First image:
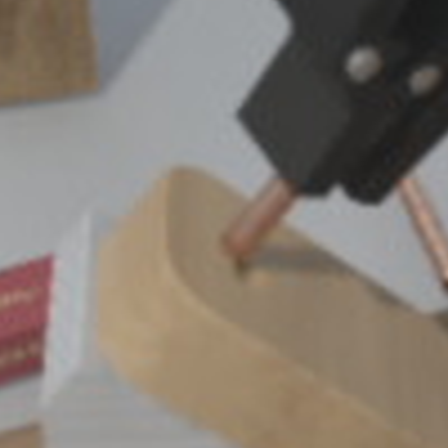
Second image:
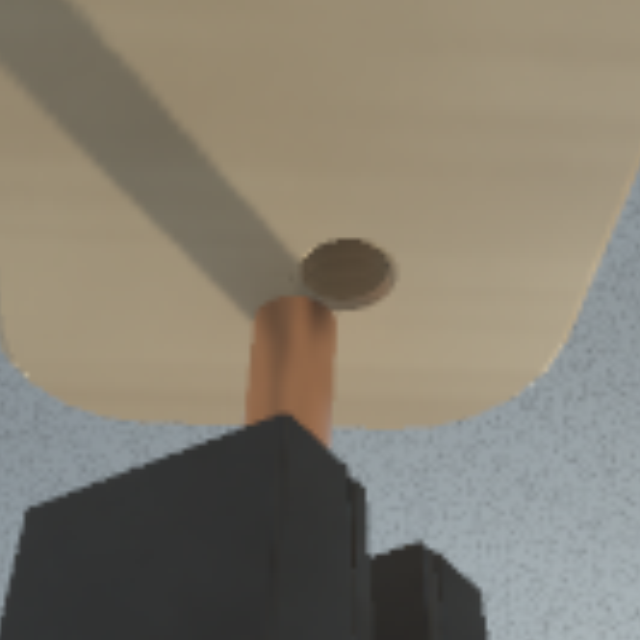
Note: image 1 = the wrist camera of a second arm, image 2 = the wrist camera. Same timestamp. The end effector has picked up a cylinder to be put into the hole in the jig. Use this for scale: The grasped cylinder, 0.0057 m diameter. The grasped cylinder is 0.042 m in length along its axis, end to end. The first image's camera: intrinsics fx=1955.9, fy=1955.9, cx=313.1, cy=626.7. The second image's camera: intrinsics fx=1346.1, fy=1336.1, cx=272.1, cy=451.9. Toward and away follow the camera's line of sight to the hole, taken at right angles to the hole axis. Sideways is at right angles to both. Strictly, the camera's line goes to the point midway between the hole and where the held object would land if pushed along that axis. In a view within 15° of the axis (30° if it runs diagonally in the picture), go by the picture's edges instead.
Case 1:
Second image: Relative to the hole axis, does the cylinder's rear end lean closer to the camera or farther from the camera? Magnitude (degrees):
2 deg closer
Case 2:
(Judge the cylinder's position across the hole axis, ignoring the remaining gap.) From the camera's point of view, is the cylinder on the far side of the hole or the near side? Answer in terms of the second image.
The far side
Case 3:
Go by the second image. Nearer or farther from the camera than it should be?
farther
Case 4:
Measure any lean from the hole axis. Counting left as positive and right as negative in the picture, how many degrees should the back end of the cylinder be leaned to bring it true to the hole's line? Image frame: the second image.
-6°
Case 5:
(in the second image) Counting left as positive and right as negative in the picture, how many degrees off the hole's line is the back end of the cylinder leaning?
6°
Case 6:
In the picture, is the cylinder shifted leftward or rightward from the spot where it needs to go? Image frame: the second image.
It's shifted leftward.
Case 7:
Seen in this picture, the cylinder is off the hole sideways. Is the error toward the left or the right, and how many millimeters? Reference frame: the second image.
Toward the left, 3.5 mm
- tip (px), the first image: (231, 251)
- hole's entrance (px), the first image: (250, 276)
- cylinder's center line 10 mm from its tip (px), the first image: (269, 206)
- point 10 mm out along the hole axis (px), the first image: (288, 234)
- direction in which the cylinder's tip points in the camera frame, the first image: [-0.62, 0.64, 0.46]
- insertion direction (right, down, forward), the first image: [-0.62, 0.57, 0.54]
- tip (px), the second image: (295, 319)
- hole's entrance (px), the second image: (345, 276)
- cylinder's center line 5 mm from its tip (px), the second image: (291, 375)
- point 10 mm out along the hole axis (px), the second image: (356, 394)
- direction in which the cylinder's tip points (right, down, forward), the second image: [0.07, -0.80, 0.60]
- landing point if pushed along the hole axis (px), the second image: (295, 315)
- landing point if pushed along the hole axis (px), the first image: (230, 253)
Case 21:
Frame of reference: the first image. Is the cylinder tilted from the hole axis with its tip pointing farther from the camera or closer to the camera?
closer
